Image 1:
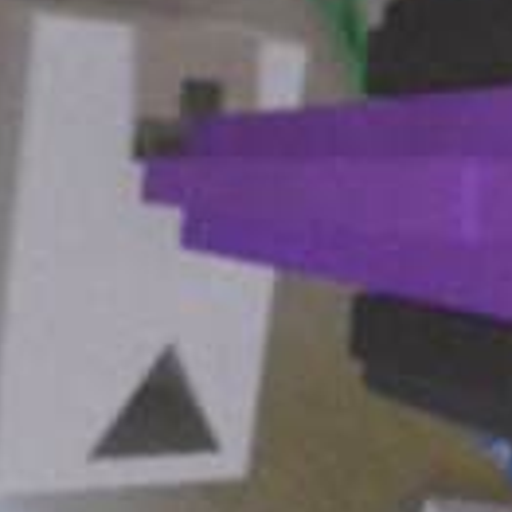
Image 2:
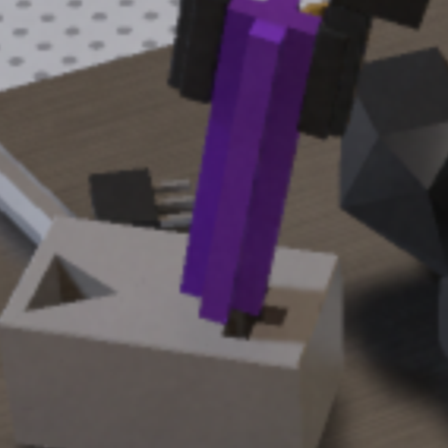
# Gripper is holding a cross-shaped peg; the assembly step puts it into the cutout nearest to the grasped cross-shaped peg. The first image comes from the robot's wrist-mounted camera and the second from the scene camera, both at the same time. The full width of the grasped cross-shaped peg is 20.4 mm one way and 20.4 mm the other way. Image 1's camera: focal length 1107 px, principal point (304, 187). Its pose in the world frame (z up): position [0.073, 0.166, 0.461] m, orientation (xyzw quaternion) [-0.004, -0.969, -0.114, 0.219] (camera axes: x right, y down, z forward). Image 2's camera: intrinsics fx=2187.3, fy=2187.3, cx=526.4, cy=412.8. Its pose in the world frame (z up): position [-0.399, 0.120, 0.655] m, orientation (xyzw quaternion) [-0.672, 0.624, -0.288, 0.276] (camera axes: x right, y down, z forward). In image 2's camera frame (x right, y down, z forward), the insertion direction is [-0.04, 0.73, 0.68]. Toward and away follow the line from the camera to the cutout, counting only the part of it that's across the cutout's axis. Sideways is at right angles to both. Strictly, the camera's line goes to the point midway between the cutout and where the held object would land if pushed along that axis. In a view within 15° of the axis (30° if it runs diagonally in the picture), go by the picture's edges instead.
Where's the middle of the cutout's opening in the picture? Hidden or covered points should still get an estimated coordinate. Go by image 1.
(196, 144)
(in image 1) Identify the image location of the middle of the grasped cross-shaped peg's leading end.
(204, 184)
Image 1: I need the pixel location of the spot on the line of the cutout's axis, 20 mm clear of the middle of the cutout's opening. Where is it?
(243, 169)
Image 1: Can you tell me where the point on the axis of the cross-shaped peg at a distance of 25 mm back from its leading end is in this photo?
(270, 187)
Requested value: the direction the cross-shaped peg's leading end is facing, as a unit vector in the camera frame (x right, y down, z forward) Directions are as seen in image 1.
[-0.44, -0.02, 0.90]
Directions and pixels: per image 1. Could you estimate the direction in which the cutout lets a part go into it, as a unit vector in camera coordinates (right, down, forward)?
[-0.43, -0.22, 0.88]
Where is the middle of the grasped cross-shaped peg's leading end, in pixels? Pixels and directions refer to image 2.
(222, 295)
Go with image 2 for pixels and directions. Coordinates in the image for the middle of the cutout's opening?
(245, 311)
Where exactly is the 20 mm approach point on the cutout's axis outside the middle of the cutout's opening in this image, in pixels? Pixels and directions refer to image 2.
(241, 249)
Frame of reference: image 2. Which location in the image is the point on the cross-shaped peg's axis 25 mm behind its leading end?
(236, 219)
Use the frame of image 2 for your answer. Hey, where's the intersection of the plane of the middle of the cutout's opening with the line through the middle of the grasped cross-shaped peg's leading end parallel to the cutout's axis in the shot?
(223, 309)
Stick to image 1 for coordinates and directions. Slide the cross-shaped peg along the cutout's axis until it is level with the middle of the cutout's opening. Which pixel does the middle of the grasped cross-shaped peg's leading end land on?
(194, 177)
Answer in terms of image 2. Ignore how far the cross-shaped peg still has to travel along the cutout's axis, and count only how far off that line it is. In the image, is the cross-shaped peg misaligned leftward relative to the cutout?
Yes
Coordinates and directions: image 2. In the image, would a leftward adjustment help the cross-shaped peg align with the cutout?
No
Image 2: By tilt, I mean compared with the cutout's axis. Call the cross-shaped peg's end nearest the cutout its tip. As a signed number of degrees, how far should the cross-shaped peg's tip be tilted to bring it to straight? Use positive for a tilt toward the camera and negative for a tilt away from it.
+3.3°
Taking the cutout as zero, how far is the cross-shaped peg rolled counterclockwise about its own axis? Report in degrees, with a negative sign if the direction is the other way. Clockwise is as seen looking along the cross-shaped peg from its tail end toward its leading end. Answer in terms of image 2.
0.0
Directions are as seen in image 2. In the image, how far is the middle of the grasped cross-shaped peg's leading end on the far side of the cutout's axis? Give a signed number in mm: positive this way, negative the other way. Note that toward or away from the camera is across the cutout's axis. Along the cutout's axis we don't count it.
1.3
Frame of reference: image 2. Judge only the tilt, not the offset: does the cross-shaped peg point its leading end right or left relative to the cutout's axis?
left
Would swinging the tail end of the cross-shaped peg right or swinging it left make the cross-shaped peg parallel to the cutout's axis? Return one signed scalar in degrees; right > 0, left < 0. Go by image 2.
-10.8
